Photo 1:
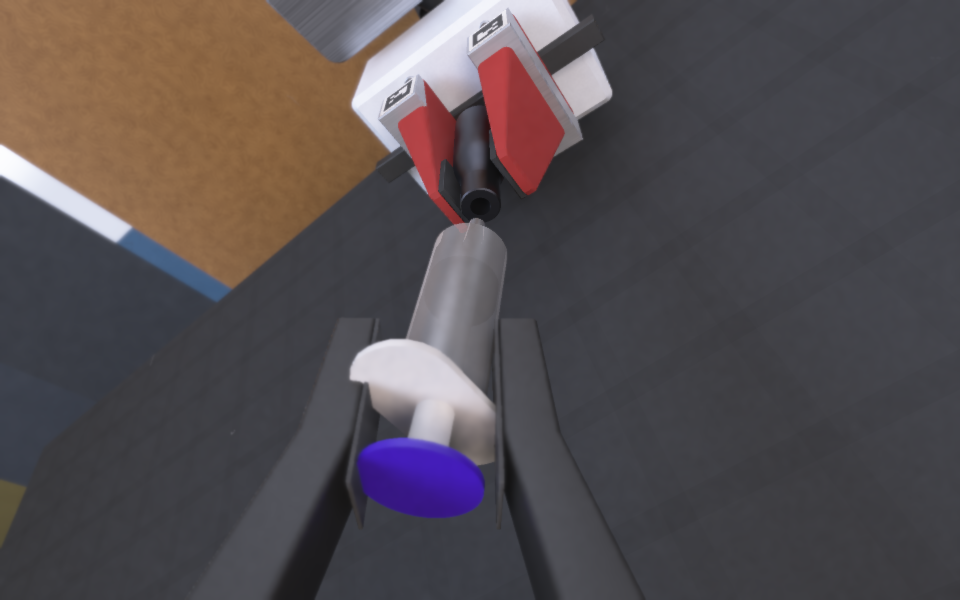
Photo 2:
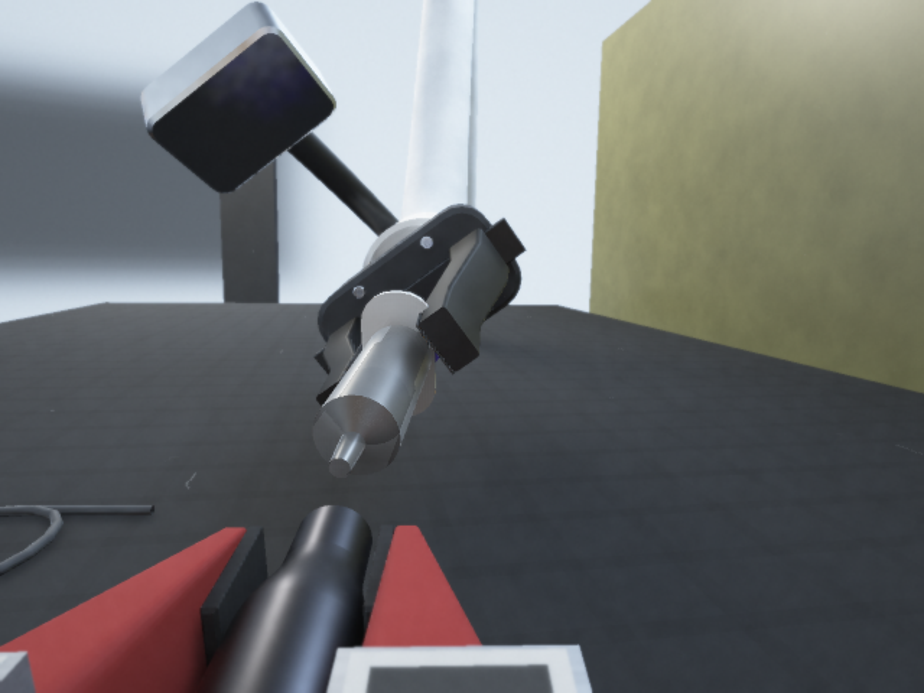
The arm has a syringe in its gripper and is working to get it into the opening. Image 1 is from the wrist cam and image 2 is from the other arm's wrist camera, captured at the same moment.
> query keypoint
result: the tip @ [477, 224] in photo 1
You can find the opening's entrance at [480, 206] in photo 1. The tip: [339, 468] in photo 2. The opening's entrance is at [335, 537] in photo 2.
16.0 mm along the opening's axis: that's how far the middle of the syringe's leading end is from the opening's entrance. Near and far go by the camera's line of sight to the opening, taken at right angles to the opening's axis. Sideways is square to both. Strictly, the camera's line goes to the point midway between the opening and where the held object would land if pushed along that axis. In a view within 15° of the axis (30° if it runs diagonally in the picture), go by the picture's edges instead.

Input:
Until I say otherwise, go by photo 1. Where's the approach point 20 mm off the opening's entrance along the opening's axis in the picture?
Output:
[480, 248]
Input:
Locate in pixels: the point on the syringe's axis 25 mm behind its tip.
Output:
[463, 285]
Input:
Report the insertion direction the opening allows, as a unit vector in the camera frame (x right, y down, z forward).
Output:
[0.00, -0.67, 0.74]
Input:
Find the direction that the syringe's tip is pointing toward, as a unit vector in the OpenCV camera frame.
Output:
[0.12, -0.66, 0.74]
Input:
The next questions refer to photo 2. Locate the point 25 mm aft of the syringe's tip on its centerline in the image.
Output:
[370, 410]
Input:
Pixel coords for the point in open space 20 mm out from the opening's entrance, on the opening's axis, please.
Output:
[354, 480]
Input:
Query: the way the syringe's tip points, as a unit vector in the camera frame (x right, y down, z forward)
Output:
[-0.08, 0.33, -0.94]
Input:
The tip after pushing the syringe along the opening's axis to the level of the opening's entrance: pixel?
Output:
[321, 512]
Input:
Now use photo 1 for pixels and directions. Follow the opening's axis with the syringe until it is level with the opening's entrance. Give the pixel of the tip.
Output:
[477, 192]
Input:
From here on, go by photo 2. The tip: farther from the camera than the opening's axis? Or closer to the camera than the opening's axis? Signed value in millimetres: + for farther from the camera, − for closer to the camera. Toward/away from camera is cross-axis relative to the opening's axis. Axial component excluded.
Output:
-3.5
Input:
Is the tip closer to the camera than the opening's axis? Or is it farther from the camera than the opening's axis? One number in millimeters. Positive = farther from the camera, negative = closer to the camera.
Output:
-3.5
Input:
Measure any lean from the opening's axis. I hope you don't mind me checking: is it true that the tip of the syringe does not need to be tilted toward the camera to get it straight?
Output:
No
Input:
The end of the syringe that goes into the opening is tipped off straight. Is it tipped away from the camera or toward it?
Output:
away
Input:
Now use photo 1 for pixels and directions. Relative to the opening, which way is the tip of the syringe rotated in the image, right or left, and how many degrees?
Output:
Right, 7 degrees
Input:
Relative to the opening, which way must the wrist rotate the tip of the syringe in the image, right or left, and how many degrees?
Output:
Left, 7 degrees
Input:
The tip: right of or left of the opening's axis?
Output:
left
